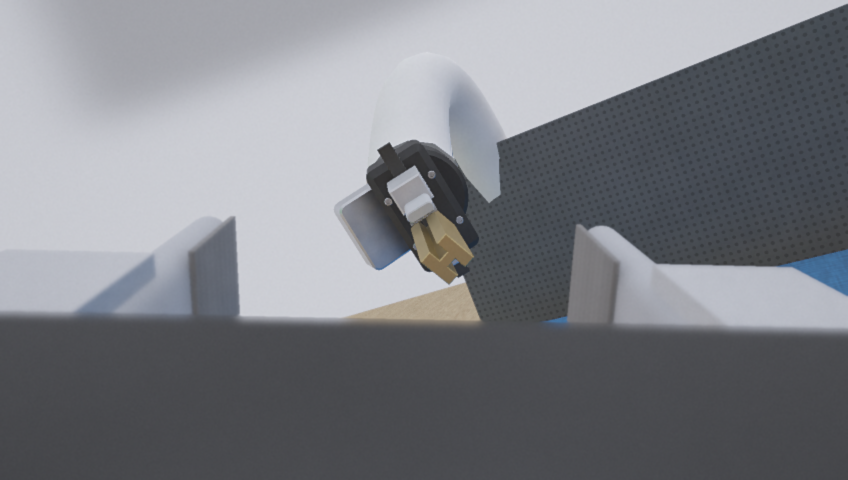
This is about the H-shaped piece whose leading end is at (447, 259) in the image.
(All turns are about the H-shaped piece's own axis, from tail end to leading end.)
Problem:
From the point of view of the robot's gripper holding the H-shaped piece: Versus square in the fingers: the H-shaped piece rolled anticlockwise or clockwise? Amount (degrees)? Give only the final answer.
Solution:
17.7° clockwise
